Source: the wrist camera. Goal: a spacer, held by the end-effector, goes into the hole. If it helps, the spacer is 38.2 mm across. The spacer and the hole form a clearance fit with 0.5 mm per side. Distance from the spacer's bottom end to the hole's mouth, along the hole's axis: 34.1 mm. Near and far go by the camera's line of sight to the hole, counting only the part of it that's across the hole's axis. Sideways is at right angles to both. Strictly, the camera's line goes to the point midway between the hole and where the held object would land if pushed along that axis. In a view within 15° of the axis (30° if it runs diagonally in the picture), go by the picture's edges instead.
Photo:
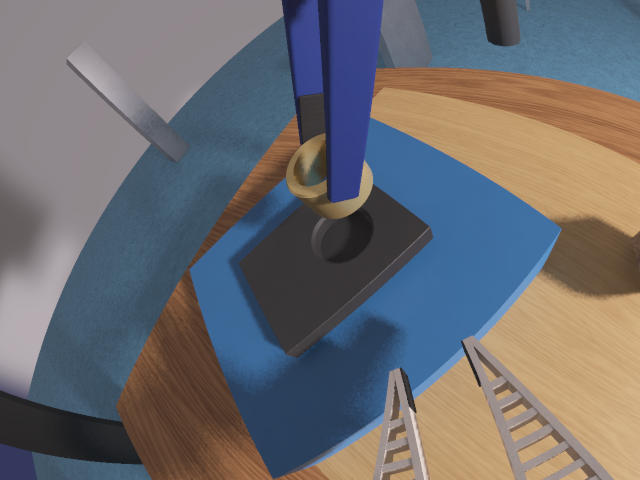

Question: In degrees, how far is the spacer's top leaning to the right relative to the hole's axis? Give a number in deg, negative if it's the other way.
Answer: -7
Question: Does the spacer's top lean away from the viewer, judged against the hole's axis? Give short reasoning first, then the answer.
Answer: If it were straight, the spacer would be seen about 47° from end-on
It's seen about 43° from end-on
Its top leans 47 - 43 = 4° toward the viewer, so its lower end points away from the viewer
Final answer: no
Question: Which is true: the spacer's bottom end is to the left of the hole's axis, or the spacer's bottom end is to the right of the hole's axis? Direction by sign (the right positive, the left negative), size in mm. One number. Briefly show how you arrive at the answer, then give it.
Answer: Lower end at x=340, y=186, hole at x=341, y=233
Gap along the axis ≈ 34.1 mm
Pushed straight in, it lands at x=361, y=220
Its miss has a component of 23.8 px to the right
Scale that way ≈ 1.59 px/mm
Offset = 23.8 / 1.59 = 15.0 mm
Final answer: 15.0
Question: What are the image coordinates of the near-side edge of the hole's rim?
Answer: x=355, y=254
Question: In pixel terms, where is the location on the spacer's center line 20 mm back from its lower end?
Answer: x=321, y=166
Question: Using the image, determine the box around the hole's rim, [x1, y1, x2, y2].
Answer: [313, 207, 370, 261]
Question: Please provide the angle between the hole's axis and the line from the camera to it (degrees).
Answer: 39 degrees
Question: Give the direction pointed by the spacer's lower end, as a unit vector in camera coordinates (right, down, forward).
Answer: [0.51, 0.36, 0.78]
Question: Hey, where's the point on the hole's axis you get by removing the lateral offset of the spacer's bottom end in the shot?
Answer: x=316, y=201
